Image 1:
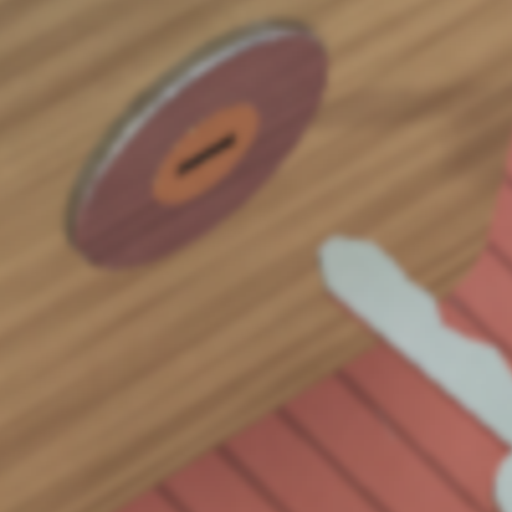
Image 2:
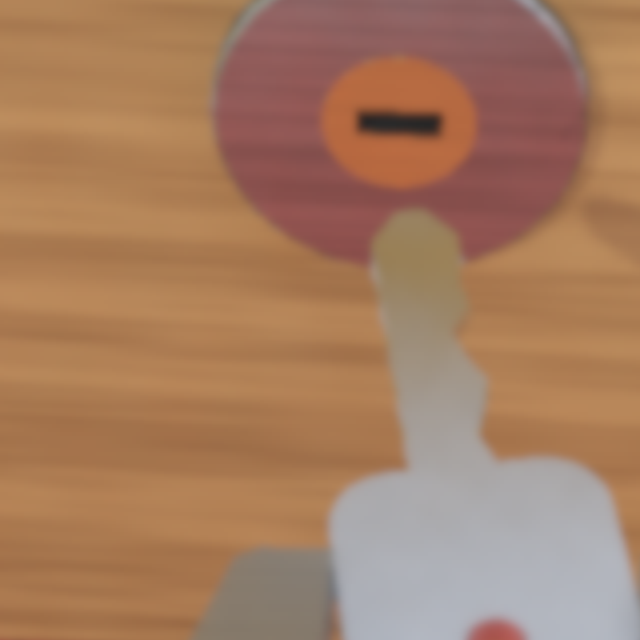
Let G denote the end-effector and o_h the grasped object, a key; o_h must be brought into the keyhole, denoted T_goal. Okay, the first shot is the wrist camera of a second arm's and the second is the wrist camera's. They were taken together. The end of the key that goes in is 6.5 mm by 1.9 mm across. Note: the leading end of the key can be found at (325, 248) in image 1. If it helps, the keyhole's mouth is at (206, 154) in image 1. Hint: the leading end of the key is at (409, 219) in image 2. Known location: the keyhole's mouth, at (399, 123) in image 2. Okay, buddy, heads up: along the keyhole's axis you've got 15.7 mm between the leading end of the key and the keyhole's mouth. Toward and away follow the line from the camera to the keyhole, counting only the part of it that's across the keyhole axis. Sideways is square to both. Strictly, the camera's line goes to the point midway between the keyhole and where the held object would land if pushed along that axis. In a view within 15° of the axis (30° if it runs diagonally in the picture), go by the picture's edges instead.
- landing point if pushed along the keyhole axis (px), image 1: (219, 135)
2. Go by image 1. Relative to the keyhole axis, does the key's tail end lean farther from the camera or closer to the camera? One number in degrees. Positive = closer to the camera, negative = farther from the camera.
-9
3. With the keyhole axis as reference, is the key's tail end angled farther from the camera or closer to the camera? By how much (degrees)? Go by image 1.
farther, 9°
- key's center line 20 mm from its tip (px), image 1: (488, 388)
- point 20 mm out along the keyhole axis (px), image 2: (387, 276)
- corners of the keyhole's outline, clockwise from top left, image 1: (177, 164), (236, 129), (234, 144), (175, 179)
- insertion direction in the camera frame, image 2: [0.05, -0.67, 0.74]
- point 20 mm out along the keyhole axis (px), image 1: (340, 299)
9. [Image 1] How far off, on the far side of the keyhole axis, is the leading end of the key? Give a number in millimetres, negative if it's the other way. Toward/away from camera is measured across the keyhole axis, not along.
-1
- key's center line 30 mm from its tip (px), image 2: (470, 526)
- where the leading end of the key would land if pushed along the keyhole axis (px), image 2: (417, 103)
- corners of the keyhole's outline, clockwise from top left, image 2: (355, 108), (443, 112), (442, 138), (355, 133)
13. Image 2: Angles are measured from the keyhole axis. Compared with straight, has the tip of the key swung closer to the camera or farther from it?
closer
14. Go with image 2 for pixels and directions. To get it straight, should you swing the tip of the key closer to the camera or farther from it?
farther
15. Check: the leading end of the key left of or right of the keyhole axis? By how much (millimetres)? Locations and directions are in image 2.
right, 1 mm
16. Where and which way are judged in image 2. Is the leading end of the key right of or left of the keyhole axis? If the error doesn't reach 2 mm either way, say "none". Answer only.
none
